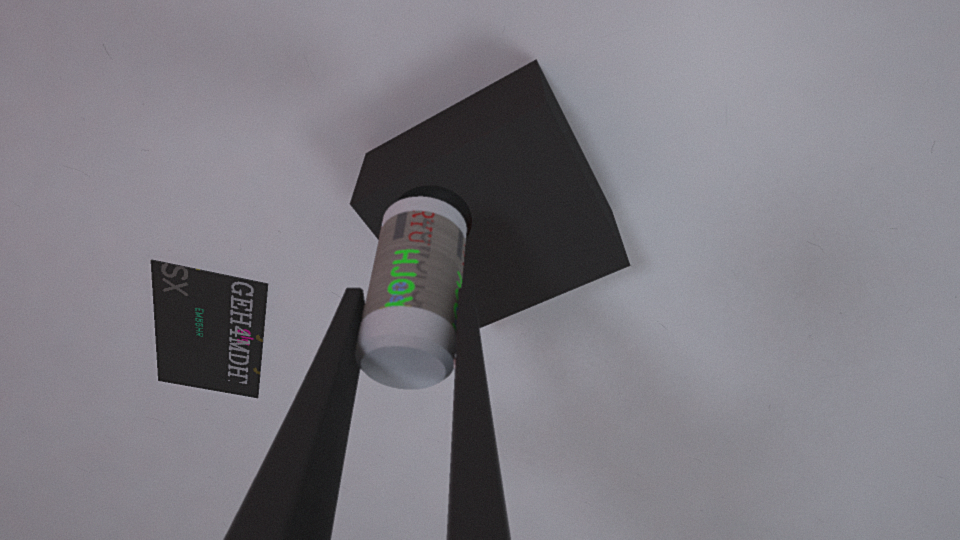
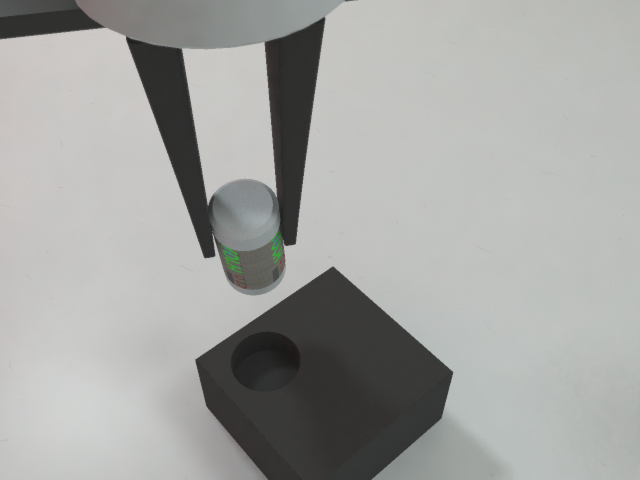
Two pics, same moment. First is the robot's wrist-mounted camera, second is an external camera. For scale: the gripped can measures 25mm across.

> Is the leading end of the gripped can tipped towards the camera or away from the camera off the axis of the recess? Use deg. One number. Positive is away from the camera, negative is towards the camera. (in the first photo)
-13
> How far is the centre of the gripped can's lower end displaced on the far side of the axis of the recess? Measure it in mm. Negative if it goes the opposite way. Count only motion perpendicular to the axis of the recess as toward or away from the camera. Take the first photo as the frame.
-21.7
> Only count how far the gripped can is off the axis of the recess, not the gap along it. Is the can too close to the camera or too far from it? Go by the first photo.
Too close
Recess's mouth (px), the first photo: (431, 220)
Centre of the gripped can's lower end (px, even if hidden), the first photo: (425, 222)
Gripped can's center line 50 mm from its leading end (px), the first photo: (403, 366)
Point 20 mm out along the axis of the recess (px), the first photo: (428, 252)
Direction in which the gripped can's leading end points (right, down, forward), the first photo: [0.05, -0.77, 0.63]
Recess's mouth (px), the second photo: (265, 360)
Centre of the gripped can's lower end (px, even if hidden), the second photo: (255, 269)
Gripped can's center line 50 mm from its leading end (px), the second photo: (242, 206)
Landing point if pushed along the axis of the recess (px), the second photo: (261, 319)
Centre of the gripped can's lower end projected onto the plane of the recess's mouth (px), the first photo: (432, 167)
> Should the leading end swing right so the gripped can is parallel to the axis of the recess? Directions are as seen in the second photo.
No
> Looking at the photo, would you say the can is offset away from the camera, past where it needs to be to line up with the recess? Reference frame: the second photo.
Yes
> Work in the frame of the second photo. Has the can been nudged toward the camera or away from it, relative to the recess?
Away from it
